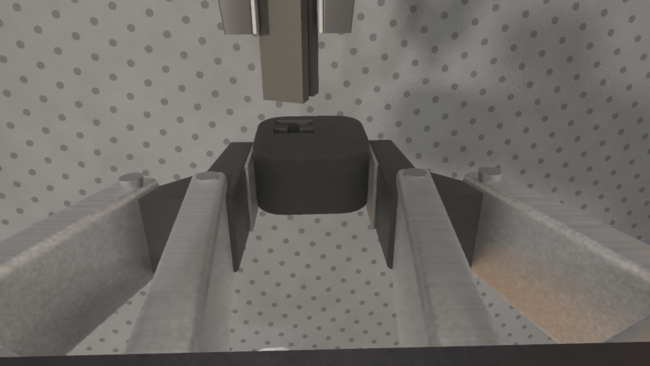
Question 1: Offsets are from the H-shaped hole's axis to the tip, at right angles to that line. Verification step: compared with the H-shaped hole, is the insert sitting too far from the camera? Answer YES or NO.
NO
